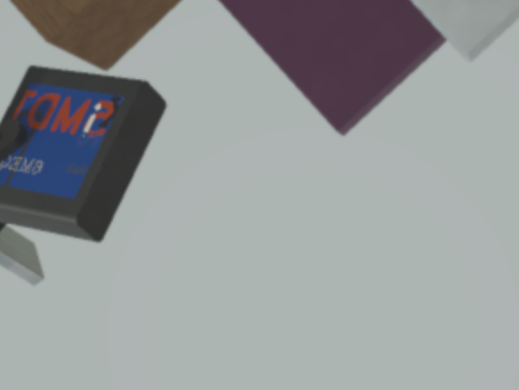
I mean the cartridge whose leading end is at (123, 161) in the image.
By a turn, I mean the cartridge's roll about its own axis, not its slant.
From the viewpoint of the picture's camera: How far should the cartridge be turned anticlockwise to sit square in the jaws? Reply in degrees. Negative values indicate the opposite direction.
5
